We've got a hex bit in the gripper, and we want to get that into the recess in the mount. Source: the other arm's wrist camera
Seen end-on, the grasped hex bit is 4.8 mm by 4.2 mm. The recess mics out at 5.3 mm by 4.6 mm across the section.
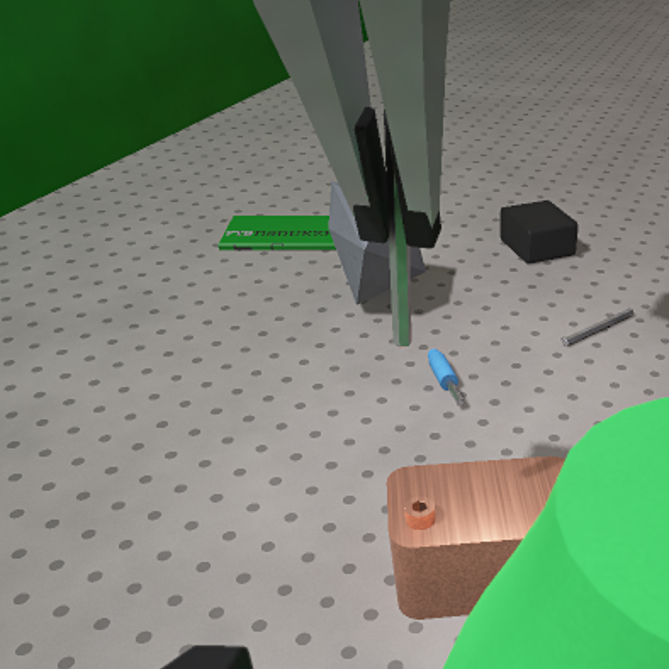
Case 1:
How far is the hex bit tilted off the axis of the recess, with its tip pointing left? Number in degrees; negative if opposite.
3

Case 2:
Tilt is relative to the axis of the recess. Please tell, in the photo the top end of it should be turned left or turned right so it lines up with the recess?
left

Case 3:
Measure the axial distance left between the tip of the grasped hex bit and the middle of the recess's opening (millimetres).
58.6

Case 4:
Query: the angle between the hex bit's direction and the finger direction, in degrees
18

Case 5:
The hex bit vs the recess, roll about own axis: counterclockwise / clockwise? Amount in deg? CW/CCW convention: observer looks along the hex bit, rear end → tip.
Can't tell exactly from this view: somewhere between 46° clockwise and 7° clockwise. I'd look again from closer, or from another side.

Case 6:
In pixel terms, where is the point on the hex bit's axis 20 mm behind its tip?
(400, 265)

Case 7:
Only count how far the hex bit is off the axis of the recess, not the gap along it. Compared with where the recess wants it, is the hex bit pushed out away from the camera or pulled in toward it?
Pulled in

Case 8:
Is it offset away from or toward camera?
Toward

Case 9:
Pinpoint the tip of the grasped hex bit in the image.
(402, 343)

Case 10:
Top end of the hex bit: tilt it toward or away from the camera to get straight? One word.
toward

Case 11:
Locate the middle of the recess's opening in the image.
(419, 506)

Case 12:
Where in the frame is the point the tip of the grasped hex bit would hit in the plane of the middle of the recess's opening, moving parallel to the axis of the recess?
(417, 509)

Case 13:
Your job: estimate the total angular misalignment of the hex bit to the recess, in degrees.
4
